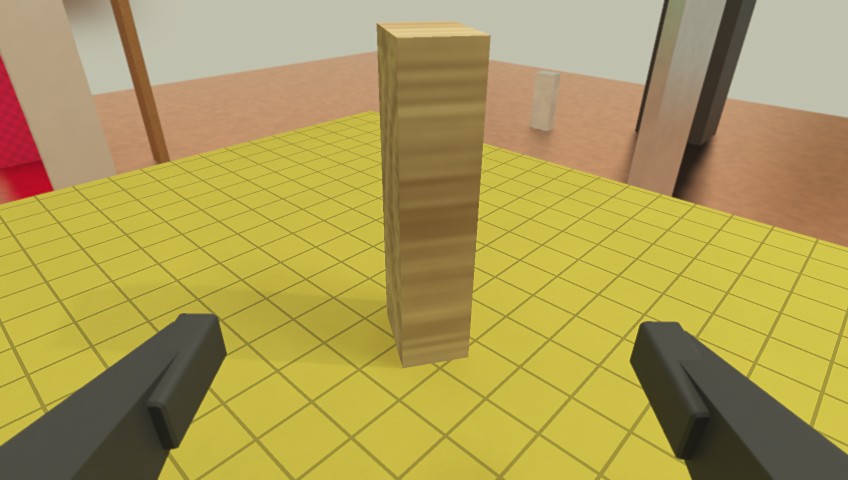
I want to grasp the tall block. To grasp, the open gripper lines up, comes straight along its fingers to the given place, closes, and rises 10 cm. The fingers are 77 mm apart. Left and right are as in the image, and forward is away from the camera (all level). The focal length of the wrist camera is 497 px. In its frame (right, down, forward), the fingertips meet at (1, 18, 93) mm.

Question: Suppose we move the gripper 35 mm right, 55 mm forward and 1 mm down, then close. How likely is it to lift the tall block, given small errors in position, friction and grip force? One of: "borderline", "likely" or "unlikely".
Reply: unlikely
